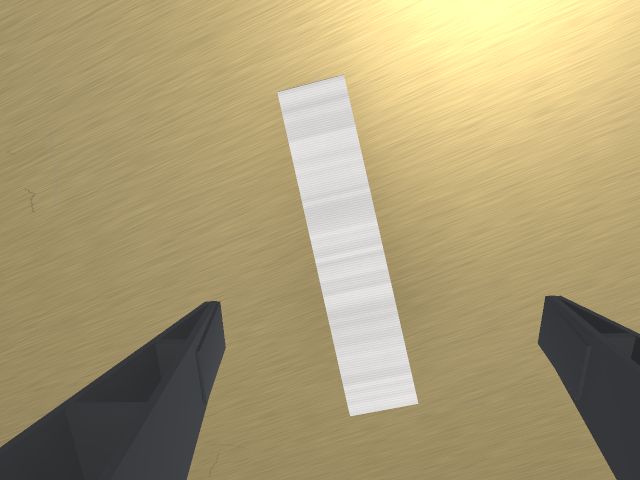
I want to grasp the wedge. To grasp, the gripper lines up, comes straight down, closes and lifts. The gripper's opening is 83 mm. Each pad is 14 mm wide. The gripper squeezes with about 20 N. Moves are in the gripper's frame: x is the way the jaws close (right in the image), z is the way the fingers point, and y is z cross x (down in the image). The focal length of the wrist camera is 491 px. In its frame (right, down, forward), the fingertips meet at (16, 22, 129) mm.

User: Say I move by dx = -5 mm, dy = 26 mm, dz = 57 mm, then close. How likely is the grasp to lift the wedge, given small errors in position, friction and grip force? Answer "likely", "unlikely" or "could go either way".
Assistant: likely

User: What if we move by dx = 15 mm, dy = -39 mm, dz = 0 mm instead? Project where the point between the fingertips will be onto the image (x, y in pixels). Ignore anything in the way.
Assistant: (450, 175)

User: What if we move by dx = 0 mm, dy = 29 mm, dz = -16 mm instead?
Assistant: (384, 452)

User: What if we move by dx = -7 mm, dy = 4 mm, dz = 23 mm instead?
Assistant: (352, 293)

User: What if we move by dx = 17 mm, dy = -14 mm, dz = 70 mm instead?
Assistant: (407, 191)

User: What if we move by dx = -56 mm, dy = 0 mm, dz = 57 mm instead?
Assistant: (216, 242)

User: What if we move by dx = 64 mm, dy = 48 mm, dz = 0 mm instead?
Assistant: (594, 460)

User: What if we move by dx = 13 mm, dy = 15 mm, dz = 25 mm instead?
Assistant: (413, 321)

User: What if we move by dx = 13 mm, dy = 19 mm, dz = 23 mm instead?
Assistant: (413, 335)
